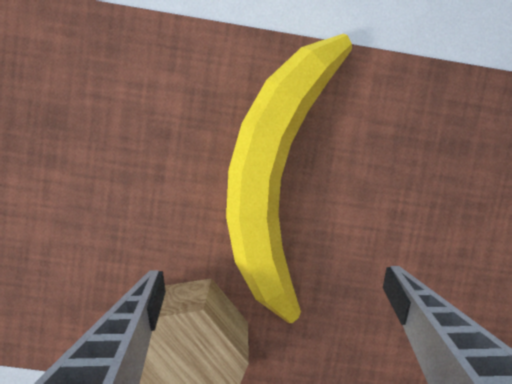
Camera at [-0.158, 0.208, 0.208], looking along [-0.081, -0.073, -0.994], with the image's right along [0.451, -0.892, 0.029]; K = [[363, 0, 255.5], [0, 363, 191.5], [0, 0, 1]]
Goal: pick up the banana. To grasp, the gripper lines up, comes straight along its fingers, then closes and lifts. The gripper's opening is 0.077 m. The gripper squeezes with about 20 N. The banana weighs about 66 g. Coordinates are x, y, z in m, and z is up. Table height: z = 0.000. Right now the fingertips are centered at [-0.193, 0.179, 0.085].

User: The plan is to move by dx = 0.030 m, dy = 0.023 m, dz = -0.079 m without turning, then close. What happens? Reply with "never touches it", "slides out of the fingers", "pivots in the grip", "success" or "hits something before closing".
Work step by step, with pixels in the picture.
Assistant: Open fingertips: [181, 166] and [320, 165]
Their height above the table: 0.007 m
Way in: clear.
The fingers overlap it by 0.021 m from their tips.
Width at the pads: 0.030 m
Once gripped, the pads press on it about 10° from head-on.
Weight: about 66 g
Center of mass: [271, 176]
The pads can hold that.
Answer: success
